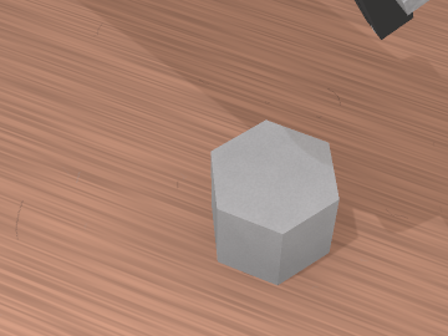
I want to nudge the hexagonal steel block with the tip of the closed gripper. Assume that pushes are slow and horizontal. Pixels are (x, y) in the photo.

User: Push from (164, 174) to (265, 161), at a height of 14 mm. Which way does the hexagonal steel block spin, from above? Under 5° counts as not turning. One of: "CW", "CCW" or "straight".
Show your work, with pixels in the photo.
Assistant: In the photo, it goes mostly right.
The center of mass is at (271, 203). Projected to the push's height, it's at (271, 210).
The push's line passes above the center of mass.
Pushing right, above the center of mass, turns it clockwise.
Answer: CW
